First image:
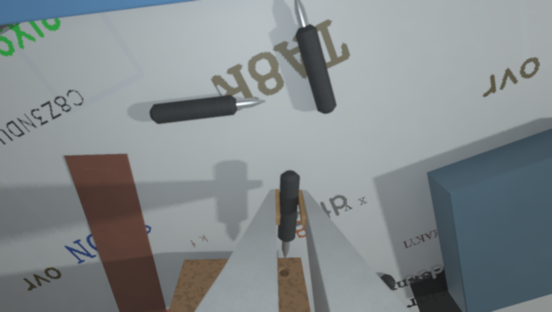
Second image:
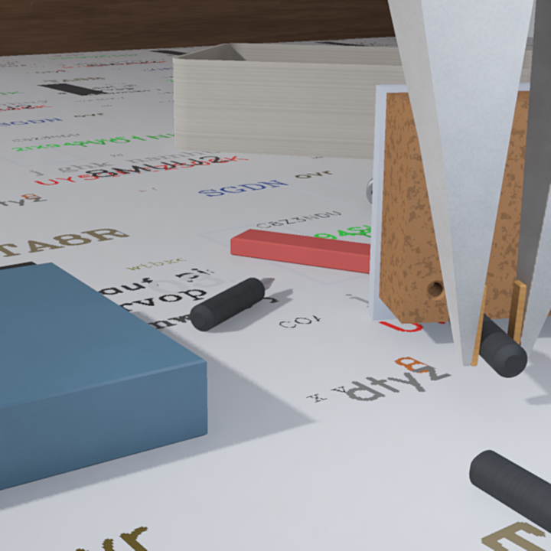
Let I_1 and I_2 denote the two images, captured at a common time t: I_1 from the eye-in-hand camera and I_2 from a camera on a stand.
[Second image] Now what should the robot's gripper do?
It's lined up and straight, so guide it straight in.

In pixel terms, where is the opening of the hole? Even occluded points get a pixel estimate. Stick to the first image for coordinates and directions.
[284, 271]

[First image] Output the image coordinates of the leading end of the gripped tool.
[285, 257]

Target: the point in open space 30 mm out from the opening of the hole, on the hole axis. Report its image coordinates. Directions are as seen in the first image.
[286, 226]

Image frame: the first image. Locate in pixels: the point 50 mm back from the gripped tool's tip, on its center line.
[290, 173]

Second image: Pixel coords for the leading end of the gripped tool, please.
[447, 300]

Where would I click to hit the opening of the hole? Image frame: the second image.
[436, 290]

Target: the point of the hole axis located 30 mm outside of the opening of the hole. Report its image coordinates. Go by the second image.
[471, 323]

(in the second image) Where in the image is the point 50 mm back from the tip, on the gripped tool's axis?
[513, 363]

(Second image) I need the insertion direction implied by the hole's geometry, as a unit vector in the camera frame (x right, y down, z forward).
[-0.17, -0.28, 0.94]

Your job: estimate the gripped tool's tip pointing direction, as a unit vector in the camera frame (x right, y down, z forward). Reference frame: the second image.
[-0.17, -0.28, 0.94]

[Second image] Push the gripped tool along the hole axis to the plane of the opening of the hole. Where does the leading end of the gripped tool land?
[436, 290]

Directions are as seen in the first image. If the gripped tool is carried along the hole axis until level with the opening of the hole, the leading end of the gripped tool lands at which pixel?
[284, 271]
